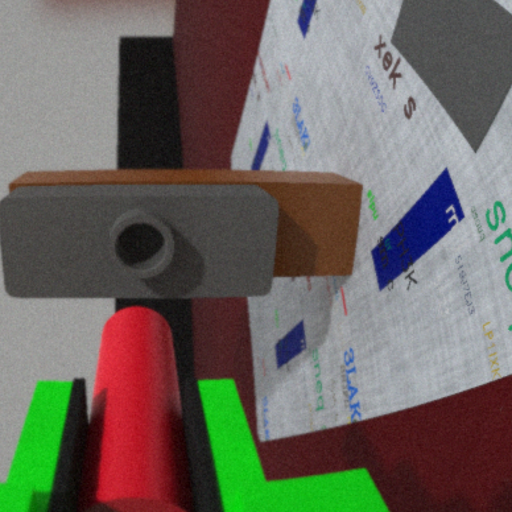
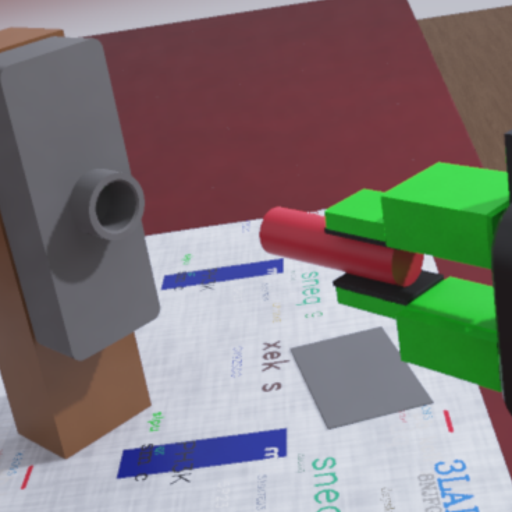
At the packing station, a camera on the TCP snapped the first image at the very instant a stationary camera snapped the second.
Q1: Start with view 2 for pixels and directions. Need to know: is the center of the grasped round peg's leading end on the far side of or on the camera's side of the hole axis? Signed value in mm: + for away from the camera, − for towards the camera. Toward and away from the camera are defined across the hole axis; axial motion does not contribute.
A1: 3
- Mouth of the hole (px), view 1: (141, 247)
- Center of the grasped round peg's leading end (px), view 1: (136, 338)
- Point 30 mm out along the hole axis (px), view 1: (142, 274)
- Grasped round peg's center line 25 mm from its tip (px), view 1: (136, 401)
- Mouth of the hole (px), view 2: (117, 206)
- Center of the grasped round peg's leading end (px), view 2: (276, 231)
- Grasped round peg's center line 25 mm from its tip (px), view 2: (330, 242)
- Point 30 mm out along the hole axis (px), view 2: (165, 218)
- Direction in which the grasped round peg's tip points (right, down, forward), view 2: [-0.71, -0.15, 0.69]
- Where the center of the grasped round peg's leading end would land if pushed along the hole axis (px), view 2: (125, 197)
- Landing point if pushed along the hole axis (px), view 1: (136, 236)
